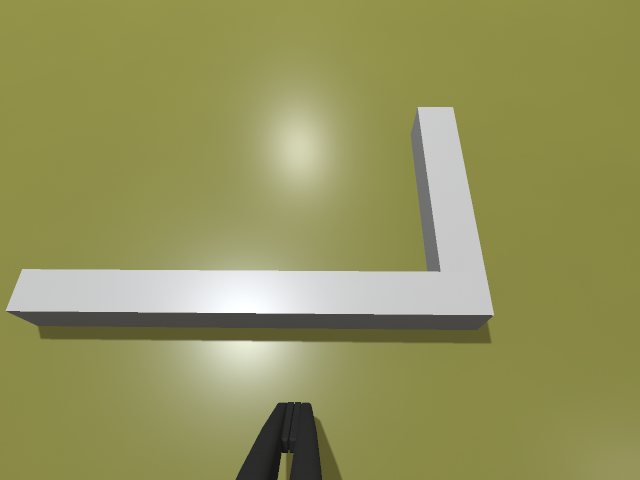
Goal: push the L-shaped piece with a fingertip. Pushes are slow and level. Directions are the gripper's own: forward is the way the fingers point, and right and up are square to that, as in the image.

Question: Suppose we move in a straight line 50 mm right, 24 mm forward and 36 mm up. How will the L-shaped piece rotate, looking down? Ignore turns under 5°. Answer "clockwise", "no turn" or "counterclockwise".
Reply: counterclockwise

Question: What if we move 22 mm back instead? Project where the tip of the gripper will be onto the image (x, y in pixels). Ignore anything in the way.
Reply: (287, 452)

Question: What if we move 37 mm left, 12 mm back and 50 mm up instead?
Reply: (152, 251)

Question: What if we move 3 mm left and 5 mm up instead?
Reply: (286, 391)

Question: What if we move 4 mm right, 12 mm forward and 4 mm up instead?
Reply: (309, 378)

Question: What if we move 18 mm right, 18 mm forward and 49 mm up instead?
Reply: (351, 243)
